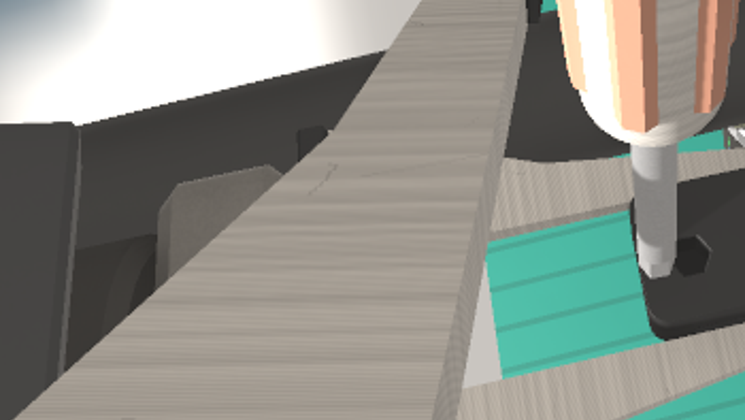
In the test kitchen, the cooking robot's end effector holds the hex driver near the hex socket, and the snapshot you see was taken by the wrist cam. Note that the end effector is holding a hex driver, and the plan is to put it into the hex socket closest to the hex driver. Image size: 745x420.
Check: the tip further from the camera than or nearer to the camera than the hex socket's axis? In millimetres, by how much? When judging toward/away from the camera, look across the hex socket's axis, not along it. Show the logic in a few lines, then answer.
Tip at [657, 261], hex socket at [690, 255]
Gap along the axis ≈ 4.3 mm
Pushed straight in, it lands at [657, 267]
Its miss has a component of 12.2 px nearer to the camera
Scale that way ≈ 5.04 px/mm
Offset = 12.2 / 5.04 = 2.4 mm
Answer: Nearer, 2.4 mm
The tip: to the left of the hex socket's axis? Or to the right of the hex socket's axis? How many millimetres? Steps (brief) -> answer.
Tip at [657, 261], hex socket at [690, 255]
Gap along the axis ≈ 4.3 mm
Pushed straight in, it lands at [657, 267]
Its miss has a component of 33.0 px to the left
Scale that way ≈ 4.93 px/mm
Offset = 33.0 / 4.93 = 6.7 mm
Answer: Left, 6.7 mm
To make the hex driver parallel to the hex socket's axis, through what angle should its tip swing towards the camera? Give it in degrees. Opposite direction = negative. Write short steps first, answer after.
Tip at [657, 261]
50 mm back along its center line: [654, 164]
If it were straight, that would be at [652, 170]
The difference has a component of 6.8 px further from the camera
At about 5.97 px/mm, that's 6.8 / 5.97 = 1.1 mm
Its rear end leans asin(1.1 / 50) = 1° that way, so its tip points nearer to the camera
Answer: -1
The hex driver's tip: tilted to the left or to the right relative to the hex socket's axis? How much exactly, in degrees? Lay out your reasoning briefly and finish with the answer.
Tip at [657, 261]
50 mm back along its center line: [654, 164]
If it were straight, that would be at [652, 170]
The difference has a component of 2.5 px to the right
At about 6.13 px/mm, that's 2.5 / 6.13 = 0.4 mm
Its rear end leans asin(0.4 / 50) = 0° that way
Answer: 0°
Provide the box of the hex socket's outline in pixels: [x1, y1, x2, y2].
[671, 235, 709, 274]
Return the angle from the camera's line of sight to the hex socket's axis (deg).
16°
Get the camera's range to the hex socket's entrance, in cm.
24.1 cm
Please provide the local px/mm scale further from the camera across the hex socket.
5.0
